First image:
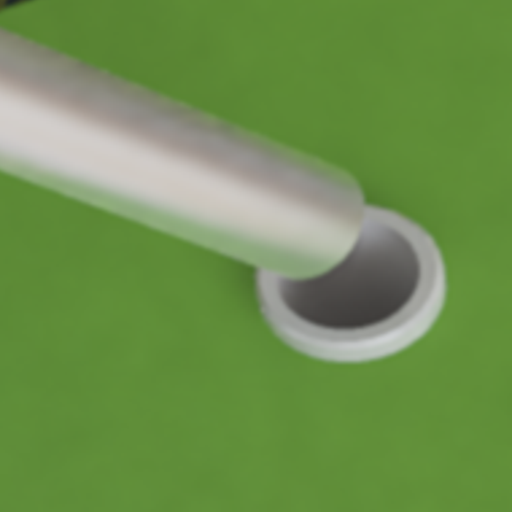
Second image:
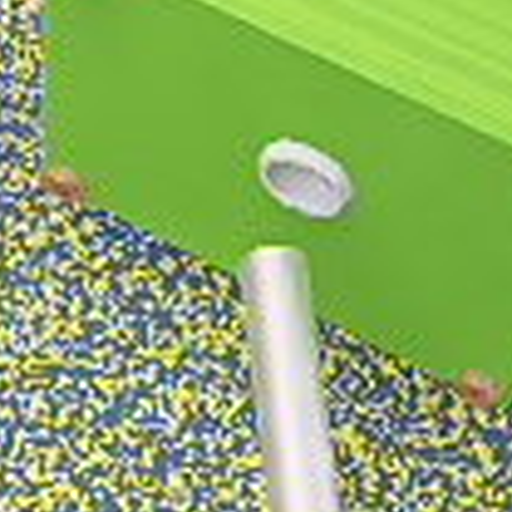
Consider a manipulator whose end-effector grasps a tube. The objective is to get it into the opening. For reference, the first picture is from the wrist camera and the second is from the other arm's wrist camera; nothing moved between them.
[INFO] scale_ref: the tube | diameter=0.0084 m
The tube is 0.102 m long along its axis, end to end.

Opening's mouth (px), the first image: (346, 273)
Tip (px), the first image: (309, 221)
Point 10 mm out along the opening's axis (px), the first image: (331, 205)
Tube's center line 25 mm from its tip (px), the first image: (50, 119)
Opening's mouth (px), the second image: (300, 186)
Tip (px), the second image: (272, 261)
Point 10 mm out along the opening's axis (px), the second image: (265, 248)
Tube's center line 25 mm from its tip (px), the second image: (298, 459)
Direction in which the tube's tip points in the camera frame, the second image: [-0.10, -0.81, 0.57]
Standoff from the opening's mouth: 12 mm
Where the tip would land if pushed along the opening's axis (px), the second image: (315, 184)
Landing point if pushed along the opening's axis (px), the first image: (329, 304)

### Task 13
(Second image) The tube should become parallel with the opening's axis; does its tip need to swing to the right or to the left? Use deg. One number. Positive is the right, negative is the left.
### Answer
+33

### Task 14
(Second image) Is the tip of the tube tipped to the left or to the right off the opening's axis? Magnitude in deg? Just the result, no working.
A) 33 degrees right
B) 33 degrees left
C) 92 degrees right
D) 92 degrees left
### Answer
B

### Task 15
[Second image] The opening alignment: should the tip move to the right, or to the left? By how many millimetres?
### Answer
Left, 2 mm

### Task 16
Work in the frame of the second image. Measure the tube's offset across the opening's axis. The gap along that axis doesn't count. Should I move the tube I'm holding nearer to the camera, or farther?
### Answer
I should move it farther.

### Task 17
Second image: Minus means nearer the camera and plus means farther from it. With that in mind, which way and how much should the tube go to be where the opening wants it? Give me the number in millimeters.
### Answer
+2 mm

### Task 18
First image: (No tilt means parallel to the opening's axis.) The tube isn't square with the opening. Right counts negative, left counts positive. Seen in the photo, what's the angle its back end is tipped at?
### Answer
33°

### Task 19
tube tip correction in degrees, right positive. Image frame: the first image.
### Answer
-33
